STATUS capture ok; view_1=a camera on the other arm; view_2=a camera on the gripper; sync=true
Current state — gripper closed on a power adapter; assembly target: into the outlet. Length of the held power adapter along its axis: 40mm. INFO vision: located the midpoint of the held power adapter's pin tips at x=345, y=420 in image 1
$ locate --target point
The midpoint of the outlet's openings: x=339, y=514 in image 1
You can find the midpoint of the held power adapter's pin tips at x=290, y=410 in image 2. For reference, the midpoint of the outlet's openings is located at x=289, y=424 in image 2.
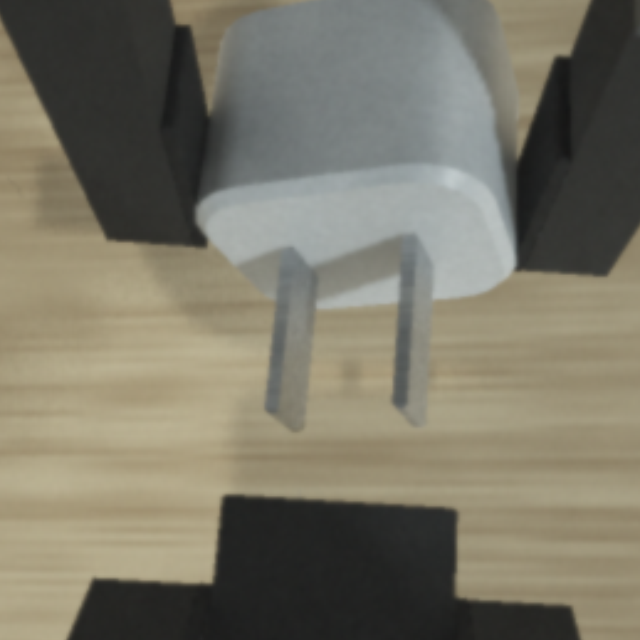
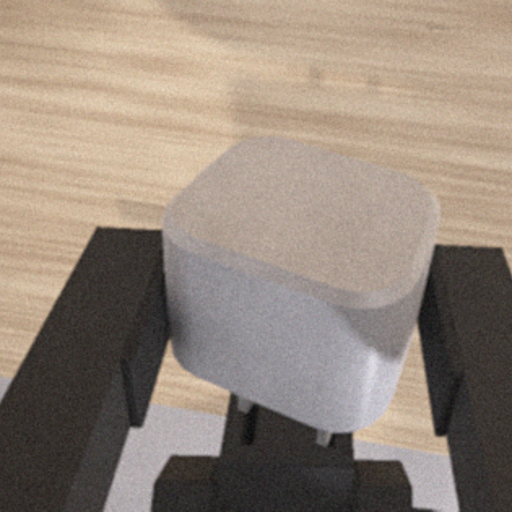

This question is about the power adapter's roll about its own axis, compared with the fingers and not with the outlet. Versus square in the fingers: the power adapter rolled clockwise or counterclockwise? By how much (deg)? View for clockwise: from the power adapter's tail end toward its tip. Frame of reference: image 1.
clockwise, 21°
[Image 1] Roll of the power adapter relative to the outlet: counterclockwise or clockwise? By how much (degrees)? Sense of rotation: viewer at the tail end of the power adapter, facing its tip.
clockwise, 21°
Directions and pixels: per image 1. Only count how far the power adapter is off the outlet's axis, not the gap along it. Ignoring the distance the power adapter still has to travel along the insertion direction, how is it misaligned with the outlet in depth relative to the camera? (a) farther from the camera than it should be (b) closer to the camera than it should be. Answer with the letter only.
b
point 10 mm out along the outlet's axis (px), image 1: x=346, y=416
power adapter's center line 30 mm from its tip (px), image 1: x=367, y=151
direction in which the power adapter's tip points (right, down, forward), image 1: [-0.07, 0.95, -0.29]
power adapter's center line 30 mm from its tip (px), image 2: x=303, y=263
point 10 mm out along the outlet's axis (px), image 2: x=292, y=385
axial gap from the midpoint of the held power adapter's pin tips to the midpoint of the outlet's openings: 8 mm
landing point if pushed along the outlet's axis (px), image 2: x=287, y=443
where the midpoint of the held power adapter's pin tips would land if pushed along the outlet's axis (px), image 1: x=339, y=507
